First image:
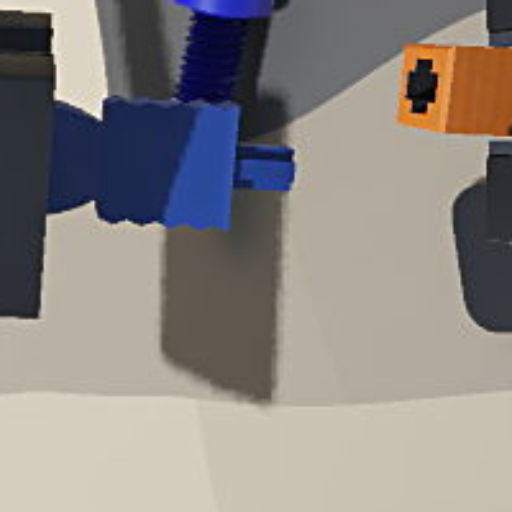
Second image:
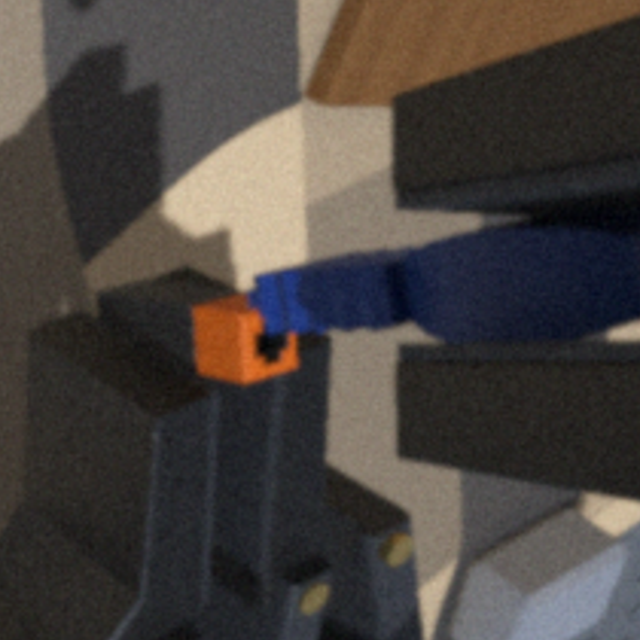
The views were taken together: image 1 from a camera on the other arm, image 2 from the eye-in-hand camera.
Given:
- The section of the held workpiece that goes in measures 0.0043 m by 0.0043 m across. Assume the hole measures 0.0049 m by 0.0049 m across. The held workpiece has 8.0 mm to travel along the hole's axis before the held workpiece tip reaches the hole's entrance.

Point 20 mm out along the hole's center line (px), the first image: [207, 76]
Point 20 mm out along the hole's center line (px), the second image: [445, 372]
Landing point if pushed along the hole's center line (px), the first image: [366, 171]
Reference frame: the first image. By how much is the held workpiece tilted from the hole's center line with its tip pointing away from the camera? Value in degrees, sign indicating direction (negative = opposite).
-9
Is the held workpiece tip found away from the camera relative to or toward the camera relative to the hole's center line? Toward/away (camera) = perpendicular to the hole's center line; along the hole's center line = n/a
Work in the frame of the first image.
Away
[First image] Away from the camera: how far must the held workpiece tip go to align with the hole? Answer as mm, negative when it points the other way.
-8.7
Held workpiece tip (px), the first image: [289, 168]
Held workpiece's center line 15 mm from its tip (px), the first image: [137, 159]
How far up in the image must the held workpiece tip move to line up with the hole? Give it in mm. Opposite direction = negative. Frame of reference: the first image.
8.4
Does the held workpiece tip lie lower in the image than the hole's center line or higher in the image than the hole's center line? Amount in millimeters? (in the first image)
8.4 mm lower
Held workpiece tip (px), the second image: [263, 295]
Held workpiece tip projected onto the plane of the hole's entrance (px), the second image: [202, 287]
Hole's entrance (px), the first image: [421, 86]
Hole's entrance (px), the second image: [271, 341]
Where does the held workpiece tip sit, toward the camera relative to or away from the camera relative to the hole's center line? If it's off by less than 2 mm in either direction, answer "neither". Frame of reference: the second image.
Toward
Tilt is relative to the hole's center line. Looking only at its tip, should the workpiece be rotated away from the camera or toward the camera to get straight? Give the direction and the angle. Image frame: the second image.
Toward the camera, 3°
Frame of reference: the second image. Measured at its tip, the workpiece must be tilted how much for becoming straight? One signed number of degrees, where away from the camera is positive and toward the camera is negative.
-3°
